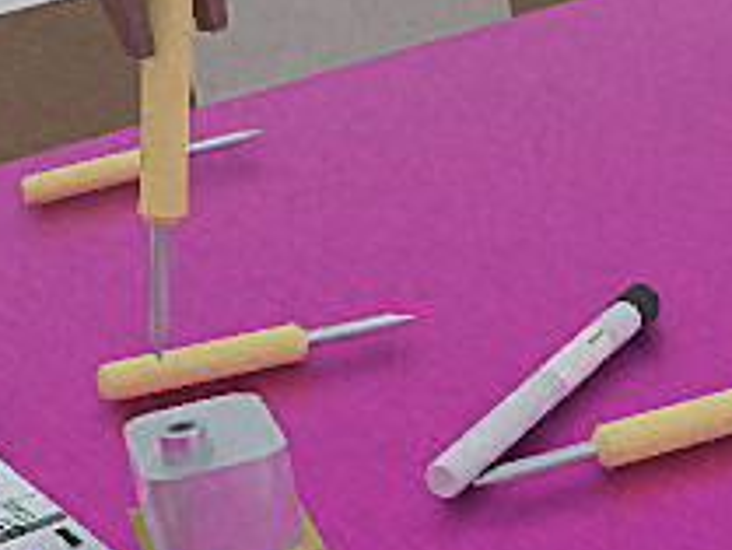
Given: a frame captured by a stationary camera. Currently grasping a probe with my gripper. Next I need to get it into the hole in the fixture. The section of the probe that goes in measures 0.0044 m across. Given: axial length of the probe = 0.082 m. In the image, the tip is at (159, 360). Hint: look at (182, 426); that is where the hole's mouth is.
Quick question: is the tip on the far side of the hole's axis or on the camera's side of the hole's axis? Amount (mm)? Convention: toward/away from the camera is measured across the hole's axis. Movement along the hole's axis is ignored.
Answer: Can't tell exactly from this view: probably between 4.0 mm to the camera's side and 6.0 mm to the far side. A closer look or another angle would help.
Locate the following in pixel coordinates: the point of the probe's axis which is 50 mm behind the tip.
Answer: (165, 115)
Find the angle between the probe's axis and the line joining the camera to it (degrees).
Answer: 79°
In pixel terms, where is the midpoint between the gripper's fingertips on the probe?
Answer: (178, 42)
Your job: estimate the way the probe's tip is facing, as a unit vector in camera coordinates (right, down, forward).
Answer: [-0.05, 0.98, 0.20]
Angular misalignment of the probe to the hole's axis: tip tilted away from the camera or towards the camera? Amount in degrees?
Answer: Towards, 5°
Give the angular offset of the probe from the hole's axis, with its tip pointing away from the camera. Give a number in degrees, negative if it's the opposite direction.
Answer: -5
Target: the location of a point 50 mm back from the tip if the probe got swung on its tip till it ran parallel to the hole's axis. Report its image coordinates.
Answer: (107, 124)
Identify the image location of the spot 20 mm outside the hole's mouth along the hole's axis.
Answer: (162, 336)
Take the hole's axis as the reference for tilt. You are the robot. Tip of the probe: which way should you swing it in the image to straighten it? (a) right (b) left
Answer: a
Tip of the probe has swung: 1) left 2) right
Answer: 1
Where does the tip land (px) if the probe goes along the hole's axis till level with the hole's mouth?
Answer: (174, 430)
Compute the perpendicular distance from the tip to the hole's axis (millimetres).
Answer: 2.0 mm
